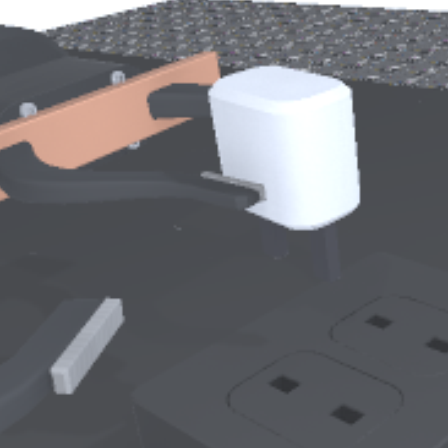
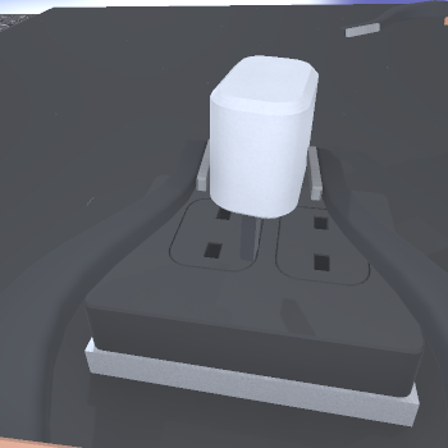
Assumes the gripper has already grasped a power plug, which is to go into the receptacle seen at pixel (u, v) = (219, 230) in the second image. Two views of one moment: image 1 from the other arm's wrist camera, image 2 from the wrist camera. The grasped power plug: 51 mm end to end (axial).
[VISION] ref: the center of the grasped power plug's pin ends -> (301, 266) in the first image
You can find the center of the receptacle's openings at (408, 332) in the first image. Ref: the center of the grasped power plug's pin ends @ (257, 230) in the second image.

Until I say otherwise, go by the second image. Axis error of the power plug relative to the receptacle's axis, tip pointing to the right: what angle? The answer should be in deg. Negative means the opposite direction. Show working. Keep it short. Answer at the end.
Tip at (257, 230)
50 mm back along its center line: (268, 79)
If it were straight, that would be at (259, 78)
The difference has a component of 8.5 px to the right
At about 3.9 px/mm, that's 8.5 / 3.9 = 2.2 mm
Its tail end leans asin(2.2 / 50) = 3° that way, so its tip points to the left
Answer: -3
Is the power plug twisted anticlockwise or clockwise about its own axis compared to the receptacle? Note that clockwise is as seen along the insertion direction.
Clockwise
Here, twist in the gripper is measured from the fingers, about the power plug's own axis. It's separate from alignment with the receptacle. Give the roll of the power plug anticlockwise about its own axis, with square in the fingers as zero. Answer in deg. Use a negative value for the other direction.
-10
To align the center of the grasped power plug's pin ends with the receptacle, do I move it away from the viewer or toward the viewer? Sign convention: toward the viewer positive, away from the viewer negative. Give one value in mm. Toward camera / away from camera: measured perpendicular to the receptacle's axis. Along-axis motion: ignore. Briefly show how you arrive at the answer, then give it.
The second image: tip at (257, 230), receptacle at (219, 230)
The first image: tip at (301, 266), receptacle at (408, 332)
Let g be the gap along the axis, d the offset away from the second image's camera, and s the offset to the right in the second image
s ≈ 13.3 mm
In the second image it looks -0.4 mm out along the axis: 0.76 g + 0.65 d - 0.03 s = -0.4
In the first image it looks 18.9 mm out along the axis: 0.85 g - 0.25 d - 0.46 s = 18.9
Solving: g = 21.9 mm, d = -25.6 mm
Answer: -25.6
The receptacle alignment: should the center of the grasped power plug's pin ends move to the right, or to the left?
Left
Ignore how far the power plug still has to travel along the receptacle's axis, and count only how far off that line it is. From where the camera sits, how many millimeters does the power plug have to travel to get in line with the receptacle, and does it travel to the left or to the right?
13.3 mm, to the left
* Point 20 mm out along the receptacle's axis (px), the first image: (407, 270)
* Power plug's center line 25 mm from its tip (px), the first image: (290, 181)
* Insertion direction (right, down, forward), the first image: [0.06, 0.86, 0.50]
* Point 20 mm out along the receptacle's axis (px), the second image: (217, 188)
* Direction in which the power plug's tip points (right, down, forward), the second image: [-0.03, 0.88, 0.48]
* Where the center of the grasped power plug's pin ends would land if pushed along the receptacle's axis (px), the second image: (256, 280)
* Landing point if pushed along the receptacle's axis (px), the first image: (307, 333)
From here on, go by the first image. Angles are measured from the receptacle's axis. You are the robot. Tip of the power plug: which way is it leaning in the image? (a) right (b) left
a
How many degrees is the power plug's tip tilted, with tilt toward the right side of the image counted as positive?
2°
